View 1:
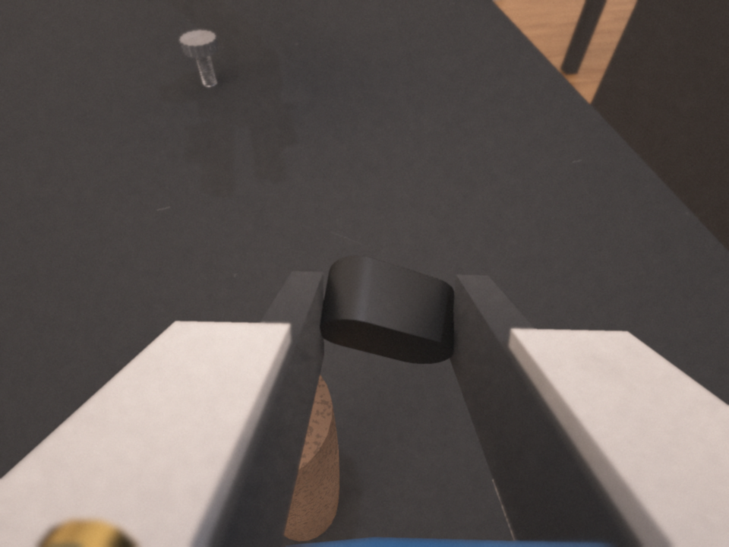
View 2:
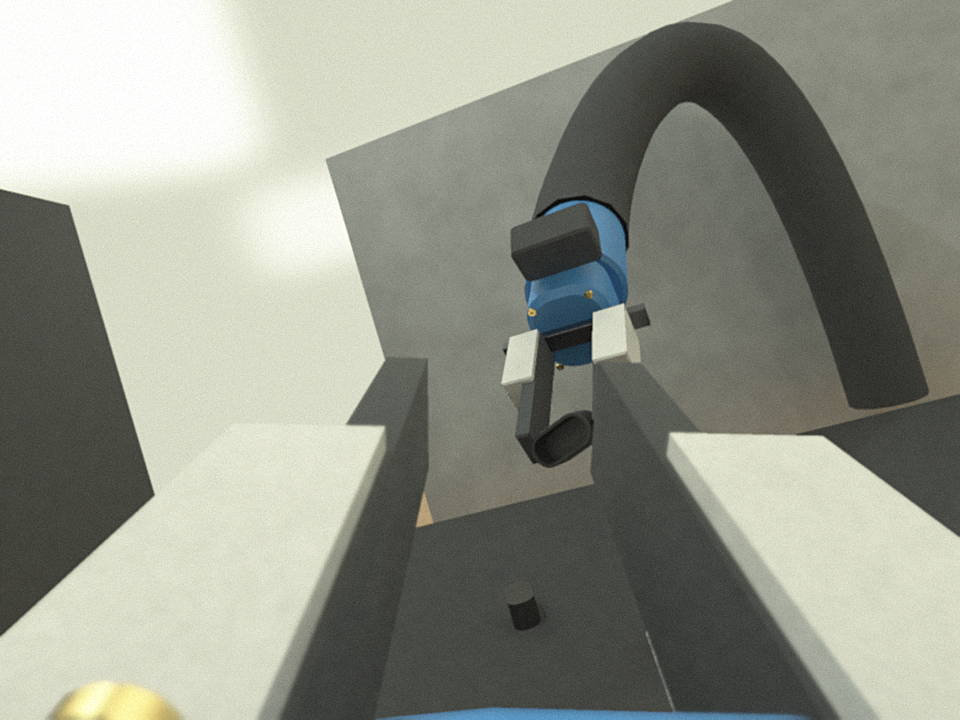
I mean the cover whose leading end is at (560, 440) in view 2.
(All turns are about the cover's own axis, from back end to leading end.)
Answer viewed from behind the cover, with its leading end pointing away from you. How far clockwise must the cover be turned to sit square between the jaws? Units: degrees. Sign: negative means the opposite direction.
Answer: -22
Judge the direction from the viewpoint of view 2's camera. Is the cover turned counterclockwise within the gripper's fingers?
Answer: Yes
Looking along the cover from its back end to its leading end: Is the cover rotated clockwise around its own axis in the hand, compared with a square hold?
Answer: Yes
